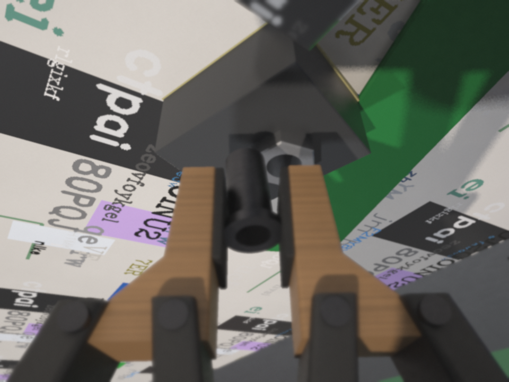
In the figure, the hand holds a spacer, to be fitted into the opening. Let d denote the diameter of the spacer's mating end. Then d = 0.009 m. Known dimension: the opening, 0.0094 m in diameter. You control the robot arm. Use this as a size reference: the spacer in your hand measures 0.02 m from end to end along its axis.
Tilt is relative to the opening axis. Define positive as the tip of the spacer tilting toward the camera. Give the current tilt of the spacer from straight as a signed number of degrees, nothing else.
-4
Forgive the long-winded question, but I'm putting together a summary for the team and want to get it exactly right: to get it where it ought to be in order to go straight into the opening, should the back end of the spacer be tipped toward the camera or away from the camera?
Away
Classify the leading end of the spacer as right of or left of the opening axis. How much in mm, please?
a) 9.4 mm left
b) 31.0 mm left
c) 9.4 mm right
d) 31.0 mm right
a
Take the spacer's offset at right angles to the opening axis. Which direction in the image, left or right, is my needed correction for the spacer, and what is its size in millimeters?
Right, 9.4 mm
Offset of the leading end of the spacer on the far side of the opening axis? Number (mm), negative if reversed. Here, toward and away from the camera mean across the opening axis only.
-12.1
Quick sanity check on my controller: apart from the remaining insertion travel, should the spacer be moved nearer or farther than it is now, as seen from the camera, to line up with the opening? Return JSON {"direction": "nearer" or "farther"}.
{"direction": "farther"}
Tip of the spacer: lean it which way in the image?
Right
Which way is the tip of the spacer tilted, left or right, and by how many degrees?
Left, 4 degrees
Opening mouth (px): [284, 166]
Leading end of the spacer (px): [245, 162]
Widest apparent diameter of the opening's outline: 36 px
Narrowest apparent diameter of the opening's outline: 24 px
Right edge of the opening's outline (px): [302, 165]
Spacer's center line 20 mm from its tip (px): [253, 234]
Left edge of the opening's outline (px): [266, 167]
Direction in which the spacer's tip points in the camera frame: [-0.09, -0.74, 0.66]
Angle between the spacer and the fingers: 11°
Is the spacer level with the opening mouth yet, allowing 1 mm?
No
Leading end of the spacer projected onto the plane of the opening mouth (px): [244, 135]
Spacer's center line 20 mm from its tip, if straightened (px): [246, 239]
